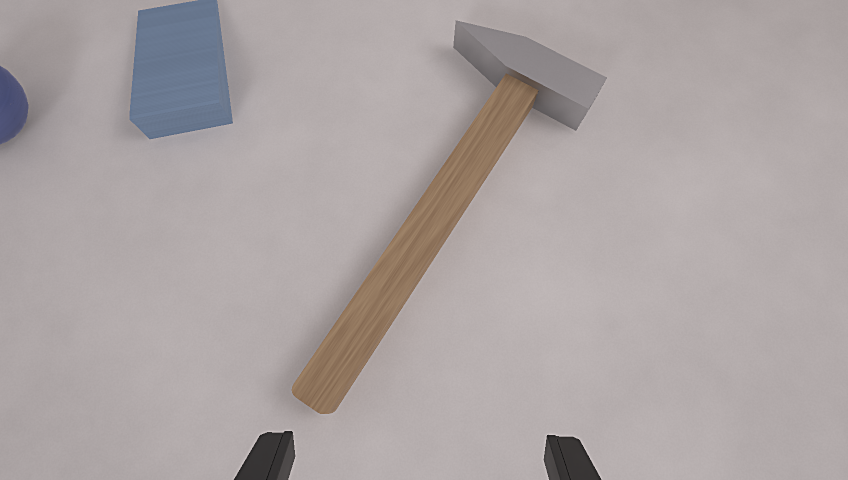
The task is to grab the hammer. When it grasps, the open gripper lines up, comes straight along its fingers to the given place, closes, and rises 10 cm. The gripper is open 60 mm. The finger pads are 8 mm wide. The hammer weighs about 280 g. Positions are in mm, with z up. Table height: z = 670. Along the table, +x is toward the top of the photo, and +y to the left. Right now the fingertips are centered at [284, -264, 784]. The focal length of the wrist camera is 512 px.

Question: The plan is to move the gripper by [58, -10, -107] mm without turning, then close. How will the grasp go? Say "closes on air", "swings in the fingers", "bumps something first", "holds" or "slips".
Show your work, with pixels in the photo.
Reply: Open fingertips: [378, 296] and [505, 298]
Their height above the table: 6 mm
Way in: a finger hits the hammer at [372, 319].
Answer: bumps something first
